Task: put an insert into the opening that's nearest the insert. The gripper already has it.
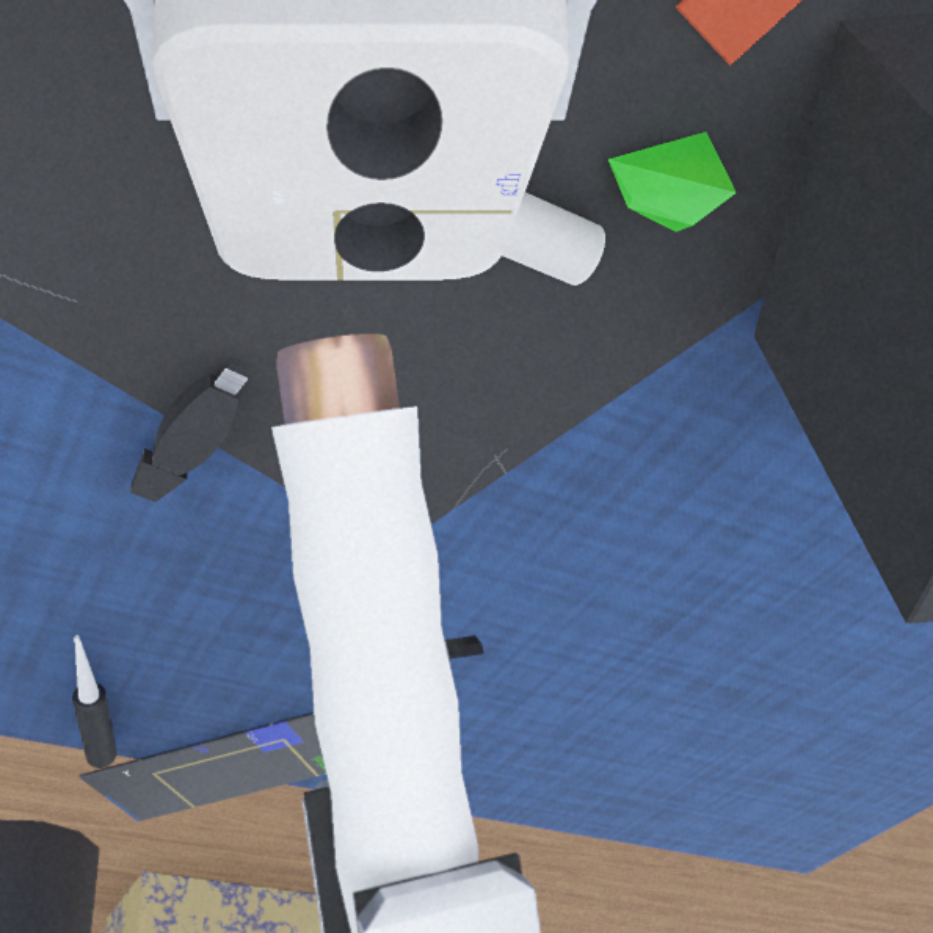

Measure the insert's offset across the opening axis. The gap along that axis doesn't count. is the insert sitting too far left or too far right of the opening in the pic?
too far left
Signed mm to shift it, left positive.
-5.7 mm
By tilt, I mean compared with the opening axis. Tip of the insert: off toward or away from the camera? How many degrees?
Toward, 13°
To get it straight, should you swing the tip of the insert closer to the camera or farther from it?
farther
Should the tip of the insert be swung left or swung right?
It should be swung right.
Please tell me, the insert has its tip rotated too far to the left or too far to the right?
Too far to the left.
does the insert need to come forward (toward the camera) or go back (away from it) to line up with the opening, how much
back, 3.4 mm
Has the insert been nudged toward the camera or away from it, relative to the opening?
Toward it
